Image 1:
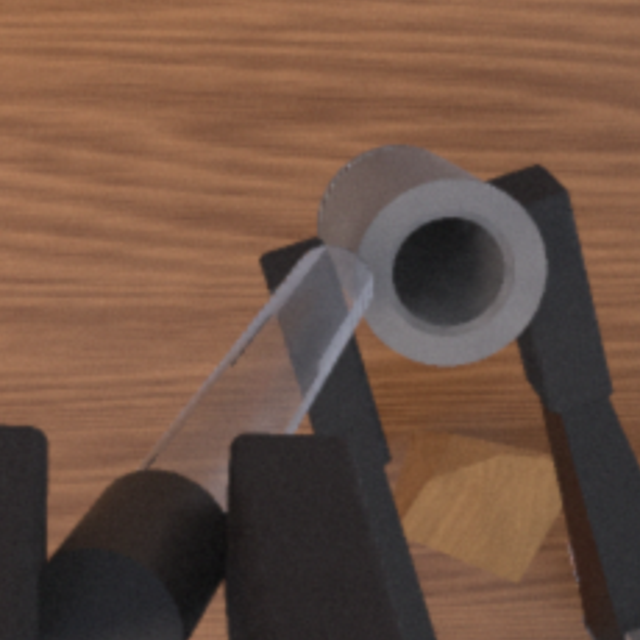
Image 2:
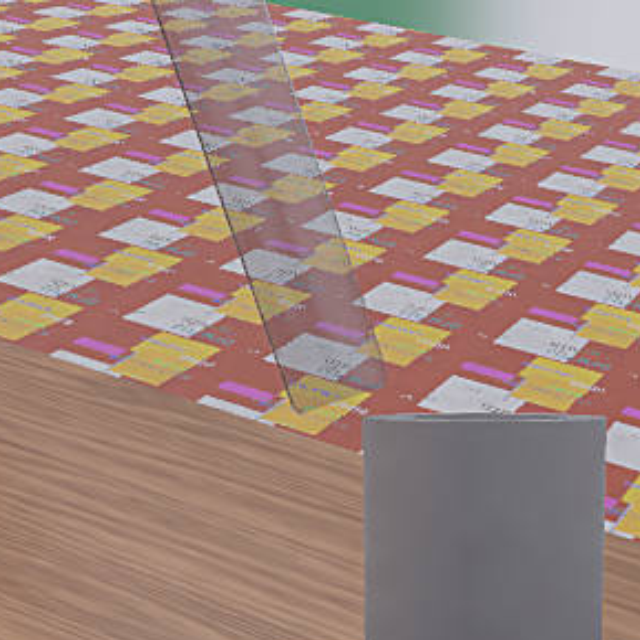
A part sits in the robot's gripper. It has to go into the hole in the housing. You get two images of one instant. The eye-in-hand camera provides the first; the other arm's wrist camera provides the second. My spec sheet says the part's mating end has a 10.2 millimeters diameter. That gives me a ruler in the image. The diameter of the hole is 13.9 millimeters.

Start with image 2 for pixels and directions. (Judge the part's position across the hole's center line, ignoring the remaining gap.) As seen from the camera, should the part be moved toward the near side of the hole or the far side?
near
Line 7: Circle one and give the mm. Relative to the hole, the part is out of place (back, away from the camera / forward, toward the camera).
Back, away from the camera, 4 mm
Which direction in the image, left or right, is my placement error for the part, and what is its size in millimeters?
Left, 14 mm
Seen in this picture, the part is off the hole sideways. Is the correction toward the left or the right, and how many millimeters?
Toward the right, 14 mm
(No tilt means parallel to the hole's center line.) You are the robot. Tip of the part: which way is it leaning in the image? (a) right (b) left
a
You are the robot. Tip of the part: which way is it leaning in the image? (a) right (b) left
a
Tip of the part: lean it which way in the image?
Left
